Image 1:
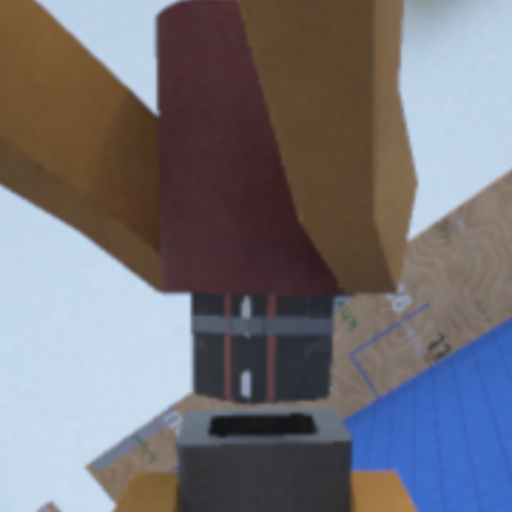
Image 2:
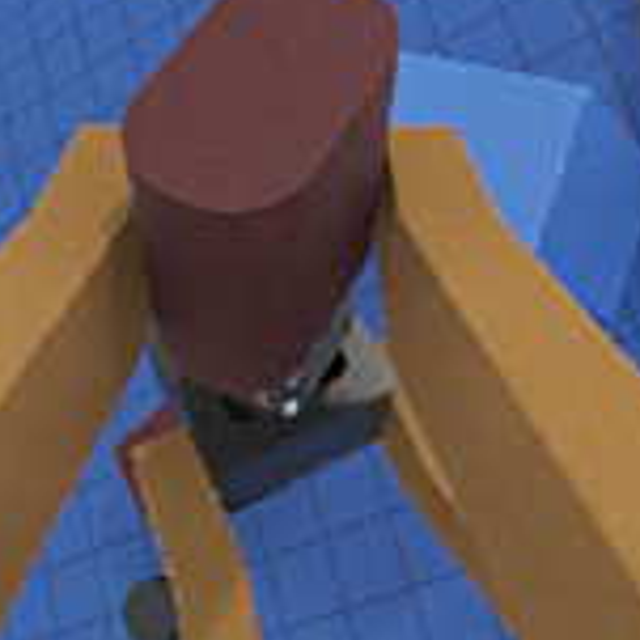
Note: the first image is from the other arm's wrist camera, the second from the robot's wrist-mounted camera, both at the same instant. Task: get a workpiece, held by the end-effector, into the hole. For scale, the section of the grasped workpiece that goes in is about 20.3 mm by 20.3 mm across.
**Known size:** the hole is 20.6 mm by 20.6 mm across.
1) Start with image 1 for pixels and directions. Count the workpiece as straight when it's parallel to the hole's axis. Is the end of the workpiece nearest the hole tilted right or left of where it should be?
left
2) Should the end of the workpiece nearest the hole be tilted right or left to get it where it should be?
right
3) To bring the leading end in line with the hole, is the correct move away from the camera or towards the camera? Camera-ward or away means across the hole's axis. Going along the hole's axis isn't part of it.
away
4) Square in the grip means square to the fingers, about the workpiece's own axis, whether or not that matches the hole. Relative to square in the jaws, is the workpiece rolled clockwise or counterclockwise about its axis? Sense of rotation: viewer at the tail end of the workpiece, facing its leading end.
clockwise
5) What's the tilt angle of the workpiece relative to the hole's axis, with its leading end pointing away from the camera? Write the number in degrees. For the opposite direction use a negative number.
-3
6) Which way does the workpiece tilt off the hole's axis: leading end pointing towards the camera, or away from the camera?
towards
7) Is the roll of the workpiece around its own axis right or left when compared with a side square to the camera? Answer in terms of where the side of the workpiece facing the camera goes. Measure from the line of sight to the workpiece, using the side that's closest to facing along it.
right
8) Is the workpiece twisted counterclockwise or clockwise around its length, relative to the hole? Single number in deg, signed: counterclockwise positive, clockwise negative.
32
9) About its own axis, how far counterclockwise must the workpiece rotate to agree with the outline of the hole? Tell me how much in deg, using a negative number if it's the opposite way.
-32
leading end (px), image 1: (260, 396)
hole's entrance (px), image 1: (262, 424)
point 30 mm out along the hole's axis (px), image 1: (259, 257)
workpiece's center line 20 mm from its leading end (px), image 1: (261, 283)
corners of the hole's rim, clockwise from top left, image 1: (210, 415), (310, 412), (321, 434), (206, 437)
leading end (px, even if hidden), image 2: (268, 340)
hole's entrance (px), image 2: (265, 345)
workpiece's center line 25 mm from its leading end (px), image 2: (267, 249)
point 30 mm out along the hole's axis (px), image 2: (262, 251)
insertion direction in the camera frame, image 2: [0.00, 0.50, 0.86]
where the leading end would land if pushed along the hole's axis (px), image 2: (268, 355)
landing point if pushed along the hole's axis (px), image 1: (261, 426)
